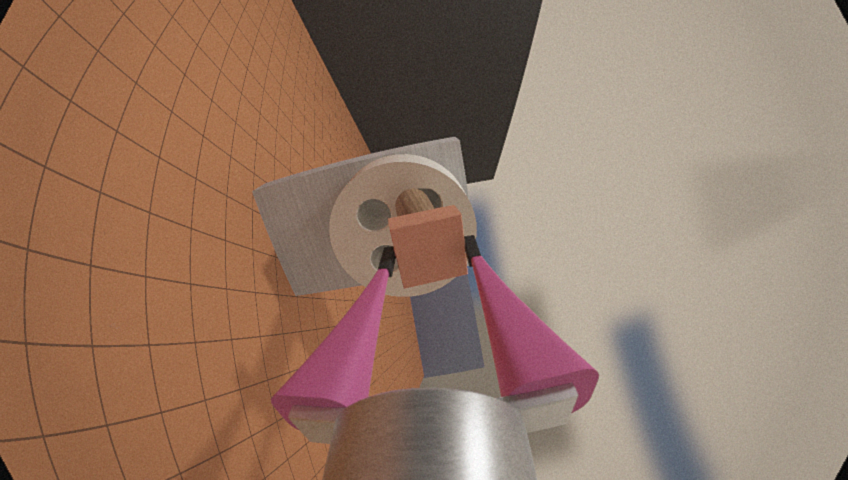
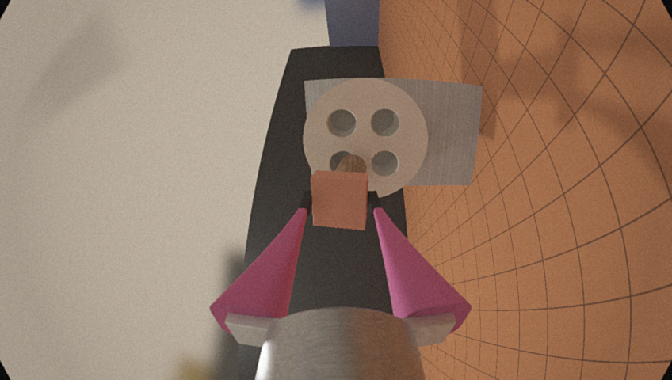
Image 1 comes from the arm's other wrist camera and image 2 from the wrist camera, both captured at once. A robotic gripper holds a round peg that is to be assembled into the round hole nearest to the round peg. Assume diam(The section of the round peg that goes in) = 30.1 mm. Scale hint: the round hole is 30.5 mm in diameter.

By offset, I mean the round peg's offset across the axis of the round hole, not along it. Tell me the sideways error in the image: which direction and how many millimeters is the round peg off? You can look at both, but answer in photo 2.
Right, 10.6 mm

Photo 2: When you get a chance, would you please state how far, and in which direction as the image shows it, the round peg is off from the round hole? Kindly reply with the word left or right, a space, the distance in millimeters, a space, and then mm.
right 10.6 mm

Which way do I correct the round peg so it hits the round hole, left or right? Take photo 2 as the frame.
left

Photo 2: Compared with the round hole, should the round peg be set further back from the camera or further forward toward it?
Further forward

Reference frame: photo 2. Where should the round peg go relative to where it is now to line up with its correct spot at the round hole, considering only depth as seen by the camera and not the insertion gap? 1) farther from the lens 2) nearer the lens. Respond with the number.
2

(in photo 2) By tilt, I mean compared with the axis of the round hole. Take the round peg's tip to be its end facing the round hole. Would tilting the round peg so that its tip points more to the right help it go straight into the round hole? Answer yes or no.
no

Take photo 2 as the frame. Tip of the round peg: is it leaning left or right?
Right.

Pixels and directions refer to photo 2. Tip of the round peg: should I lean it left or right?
Left.
